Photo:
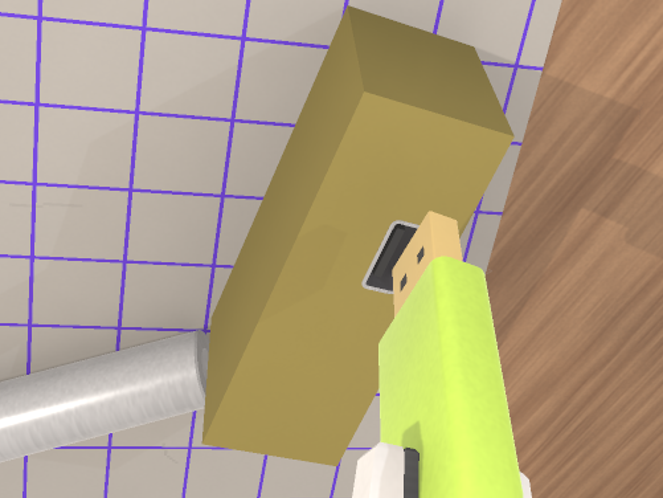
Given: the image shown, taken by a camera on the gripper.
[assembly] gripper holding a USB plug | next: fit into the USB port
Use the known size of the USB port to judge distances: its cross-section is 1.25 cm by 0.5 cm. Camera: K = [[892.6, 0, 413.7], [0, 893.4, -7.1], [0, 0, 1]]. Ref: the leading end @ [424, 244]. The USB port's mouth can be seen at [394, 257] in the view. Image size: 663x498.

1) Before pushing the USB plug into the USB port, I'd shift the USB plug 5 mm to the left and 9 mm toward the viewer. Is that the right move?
Not yet. That move goes the wrong way. Swing the USB plug's tail end 6° to the right, pivoting on its leading end. Twist it 3° anticlockwise, as seen from its tail end. Move the USB plug 5 mm to the left and 9 mm away from the viewer. Then guide it straight in.
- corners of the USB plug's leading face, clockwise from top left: [429, 209], [457, 219], [419, 279], [391, 269]
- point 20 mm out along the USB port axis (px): [414, 358]
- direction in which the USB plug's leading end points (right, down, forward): [-0.06, -0.44, 0.90]
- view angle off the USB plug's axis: 42°
